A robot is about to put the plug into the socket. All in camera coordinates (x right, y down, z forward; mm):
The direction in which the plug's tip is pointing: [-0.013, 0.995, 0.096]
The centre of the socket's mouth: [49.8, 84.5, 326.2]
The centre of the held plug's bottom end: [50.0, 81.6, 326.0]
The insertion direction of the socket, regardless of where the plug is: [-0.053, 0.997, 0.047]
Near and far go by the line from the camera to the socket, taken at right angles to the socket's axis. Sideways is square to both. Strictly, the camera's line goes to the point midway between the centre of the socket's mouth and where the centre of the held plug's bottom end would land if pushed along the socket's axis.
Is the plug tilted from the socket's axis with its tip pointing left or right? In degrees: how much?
2° right
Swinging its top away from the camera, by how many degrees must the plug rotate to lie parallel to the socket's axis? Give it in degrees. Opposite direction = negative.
3
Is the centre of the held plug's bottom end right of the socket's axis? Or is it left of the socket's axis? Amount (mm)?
0.1 mm right
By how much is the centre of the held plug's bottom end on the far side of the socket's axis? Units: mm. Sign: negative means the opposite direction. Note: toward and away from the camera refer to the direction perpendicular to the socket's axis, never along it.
-0.1
